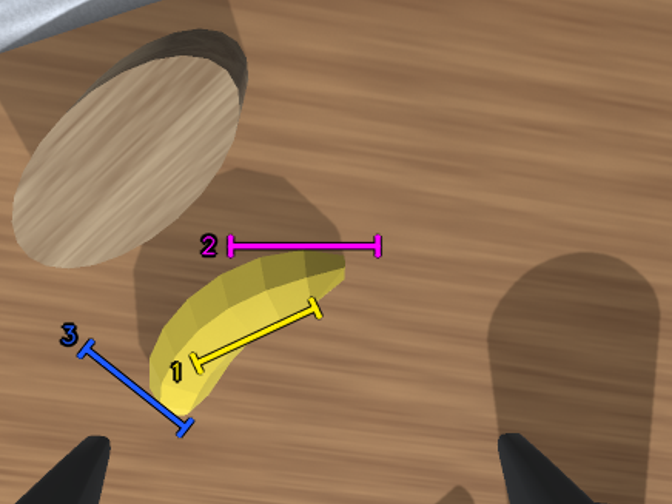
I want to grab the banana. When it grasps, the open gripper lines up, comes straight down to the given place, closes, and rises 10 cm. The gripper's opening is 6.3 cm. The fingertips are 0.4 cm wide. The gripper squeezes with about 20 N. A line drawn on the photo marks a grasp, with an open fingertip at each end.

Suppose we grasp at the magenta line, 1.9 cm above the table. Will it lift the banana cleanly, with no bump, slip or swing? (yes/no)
no
